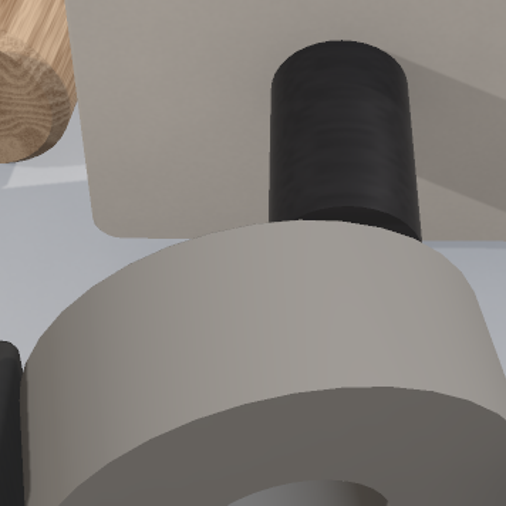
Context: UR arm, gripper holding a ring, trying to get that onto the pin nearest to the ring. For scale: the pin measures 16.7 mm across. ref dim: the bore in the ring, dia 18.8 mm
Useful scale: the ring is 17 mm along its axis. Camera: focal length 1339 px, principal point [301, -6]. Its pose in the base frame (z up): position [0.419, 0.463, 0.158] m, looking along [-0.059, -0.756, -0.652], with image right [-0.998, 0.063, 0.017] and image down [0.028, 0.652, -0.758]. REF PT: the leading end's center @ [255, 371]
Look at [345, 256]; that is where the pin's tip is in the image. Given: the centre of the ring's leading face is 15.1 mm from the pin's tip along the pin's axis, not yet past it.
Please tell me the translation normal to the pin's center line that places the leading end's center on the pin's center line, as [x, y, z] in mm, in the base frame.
[-9.3, 0.6, -1.2]
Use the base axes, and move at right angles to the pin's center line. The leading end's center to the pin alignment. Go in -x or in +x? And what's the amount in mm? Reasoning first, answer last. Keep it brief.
Move right ≈ 9.3 mm, along [-1.00, 0.06, 0.02]
Move away from the camera ≈ 1.4 mm, along [-0.02, 0.00, -1.00]
x: 9.3 × -1.0 + 1.4 × -0.02 = -9.3 mm
Answer: -x, 9.3 mm
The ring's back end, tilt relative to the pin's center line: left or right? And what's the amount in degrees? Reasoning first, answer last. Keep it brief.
Leading end at [255, 371]
10 mm back along its center line: [274, 463]
If it were straight, that would be at [253, 464]
The difference has a component of 21.1 px right
At about 10.76 px/mm, that's 21.1 / 10.76 = 2.0 mm
Its back end leans asin(2.0 / 10) = 12° that way, so its leading end points left
Answer: Right, 12°
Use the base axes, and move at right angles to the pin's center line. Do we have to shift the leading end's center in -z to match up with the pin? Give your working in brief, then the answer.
Move right ≈ 9.3 mm, along [-1.00, 0.06, 0.02]
Move away from the camera ≈ 1.4 mm, along [-0.02, 0.00, -1.00]
z: 9.3 × 0.02 + 1.4 × -1.0 = -1.2 mm
Answer: Yes
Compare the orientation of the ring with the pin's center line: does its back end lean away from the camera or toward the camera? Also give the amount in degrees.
0°
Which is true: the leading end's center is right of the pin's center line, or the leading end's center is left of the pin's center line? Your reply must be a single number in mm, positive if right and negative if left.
-9.3
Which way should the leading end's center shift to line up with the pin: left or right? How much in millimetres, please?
Right, 9.3 mm
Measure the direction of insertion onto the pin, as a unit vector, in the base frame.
[-0.06, -1.00, 0.00]
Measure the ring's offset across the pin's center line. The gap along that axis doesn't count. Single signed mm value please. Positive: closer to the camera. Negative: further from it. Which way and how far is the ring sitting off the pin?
1.4
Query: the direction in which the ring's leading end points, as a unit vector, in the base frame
[0.14, -0.99, 0.00]
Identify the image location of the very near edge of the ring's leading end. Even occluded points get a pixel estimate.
[249, 222]
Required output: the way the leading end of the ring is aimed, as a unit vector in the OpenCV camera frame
[-0.20, -0.64, 0.74]
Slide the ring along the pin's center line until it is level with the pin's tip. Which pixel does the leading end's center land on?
[258, 249]
